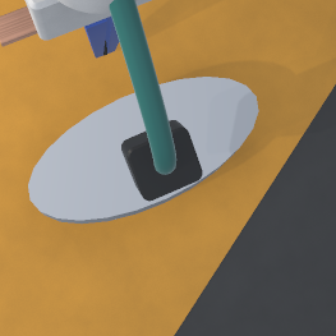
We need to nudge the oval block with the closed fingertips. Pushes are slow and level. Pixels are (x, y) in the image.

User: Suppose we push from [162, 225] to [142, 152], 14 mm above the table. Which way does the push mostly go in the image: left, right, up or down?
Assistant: up

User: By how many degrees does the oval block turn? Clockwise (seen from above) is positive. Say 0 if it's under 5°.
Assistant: 0
